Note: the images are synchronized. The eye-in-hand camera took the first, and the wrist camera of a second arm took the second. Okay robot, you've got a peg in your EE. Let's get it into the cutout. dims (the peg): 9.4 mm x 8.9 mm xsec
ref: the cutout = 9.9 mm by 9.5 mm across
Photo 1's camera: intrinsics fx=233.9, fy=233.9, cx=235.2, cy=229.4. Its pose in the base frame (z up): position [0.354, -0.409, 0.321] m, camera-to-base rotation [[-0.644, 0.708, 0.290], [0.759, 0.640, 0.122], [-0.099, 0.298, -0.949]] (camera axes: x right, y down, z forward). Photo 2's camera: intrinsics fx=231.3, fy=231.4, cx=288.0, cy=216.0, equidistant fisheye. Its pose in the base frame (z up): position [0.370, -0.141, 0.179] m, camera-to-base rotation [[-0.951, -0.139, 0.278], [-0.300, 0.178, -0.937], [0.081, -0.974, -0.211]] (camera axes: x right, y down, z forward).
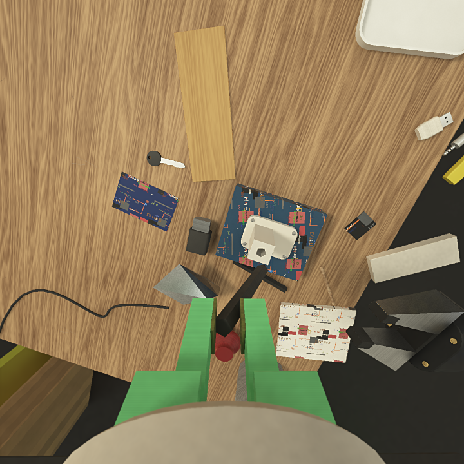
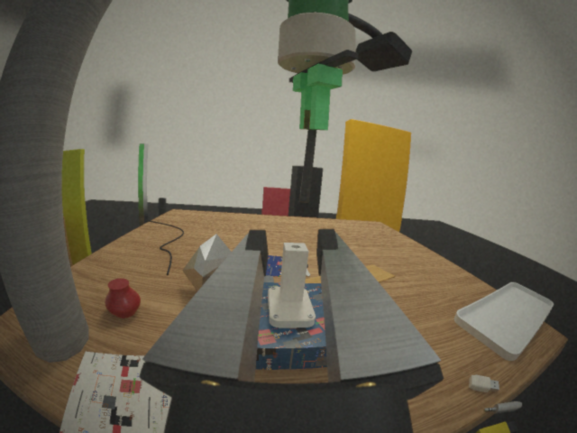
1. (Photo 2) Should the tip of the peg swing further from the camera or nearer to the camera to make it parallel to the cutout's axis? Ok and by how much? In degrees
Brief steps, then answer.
If it were straight, the peg would be seen about 82° from end-on
It's seen about 97° from end-on
Its back end leans 97 - 82 = 15° further from the camera, so its tip points nearer to the camera
=> 15° further

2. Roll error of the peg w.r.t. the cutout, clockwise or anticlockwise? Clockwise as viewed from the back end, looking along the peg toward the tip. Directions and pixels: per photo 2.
anticlockwise
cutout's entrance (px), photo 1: x=261, y=252
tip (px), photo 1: x=262, y=269
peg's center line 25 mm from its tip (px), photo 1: x=254, y=280
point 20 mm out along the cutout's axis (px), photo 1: x=261, y=261
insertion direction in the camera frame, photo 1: [0.10, -0.30, 0.95]
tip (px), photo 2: x=303, y=202
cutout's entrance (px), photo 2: x=295, y=246
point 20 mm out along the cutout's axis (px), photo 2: x=297, y=226
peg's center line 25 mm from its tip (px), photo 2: x=306, y=176
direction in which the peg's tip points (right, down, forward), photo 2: [-0.13, 0.99, -0.05]
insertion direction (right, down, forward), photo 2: [-0.08, 0.97, 0.21]
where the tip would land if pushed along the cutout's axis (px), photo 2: x=299, y=246
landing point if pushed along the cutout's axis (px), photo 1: x=261, y=249

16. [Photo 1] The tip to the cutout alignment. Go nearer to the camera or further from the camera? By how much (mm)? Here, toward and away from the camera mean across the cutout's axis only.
3.5 mm further

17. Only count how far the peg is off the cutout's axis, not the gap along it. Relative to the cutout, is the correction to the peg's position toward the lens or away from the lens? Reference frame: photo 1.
Away from the lens
